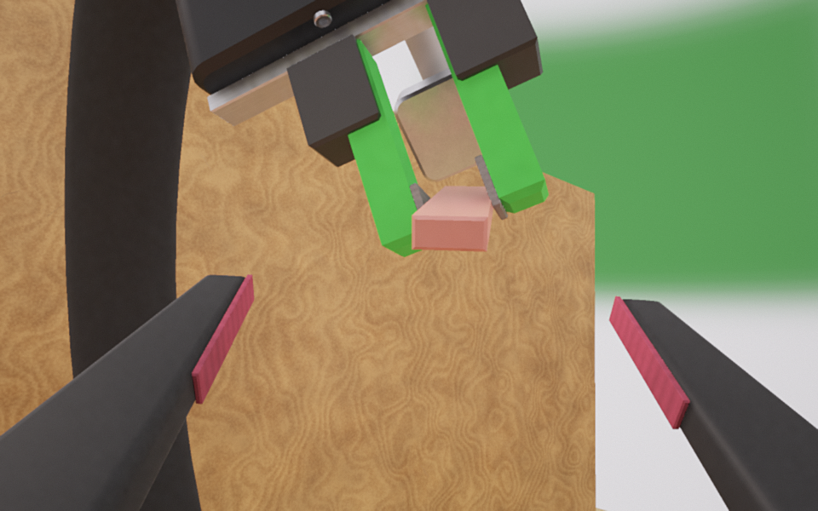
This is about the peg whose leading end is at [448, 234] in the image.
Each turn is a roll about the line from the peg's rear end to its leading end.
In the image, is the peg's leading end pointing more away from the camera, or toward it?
Toward

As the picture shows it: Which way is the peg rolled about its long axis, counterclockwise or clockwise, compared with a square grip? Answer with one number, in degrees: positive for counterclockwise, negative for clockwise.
-24

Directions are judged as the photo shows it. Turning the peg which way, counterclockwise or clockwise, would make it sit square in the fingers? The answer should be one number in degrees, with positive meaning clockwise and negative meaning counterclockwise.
-24
